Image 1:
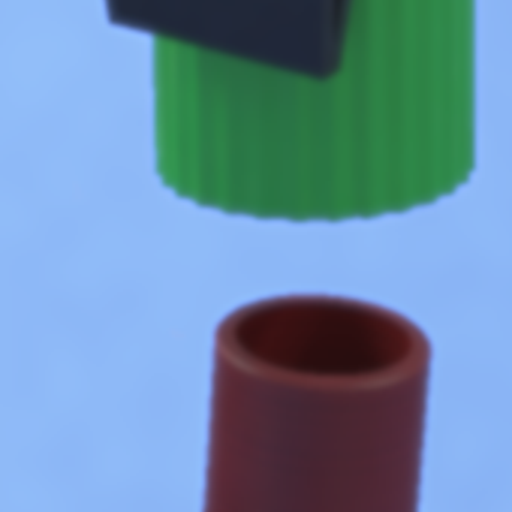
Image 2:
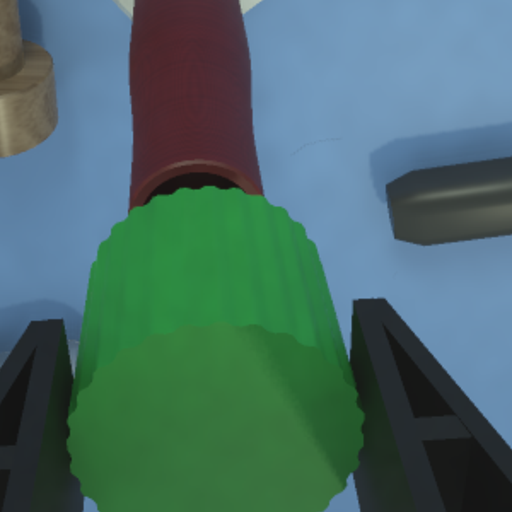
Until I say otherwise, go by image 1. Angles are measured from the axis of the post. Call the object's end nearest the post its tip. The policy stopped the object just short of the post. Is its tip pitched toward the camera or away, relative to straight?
Its tip is pitched toward the camera.
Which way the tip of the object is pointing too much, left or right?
It points too much to the right.
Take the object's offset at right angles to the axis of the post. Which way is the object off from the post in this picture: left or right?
left
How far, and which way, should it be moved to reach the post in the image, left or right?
1.5 mm right
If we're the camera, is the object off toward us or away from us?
away from us
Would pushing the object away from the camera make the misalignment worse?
Yes
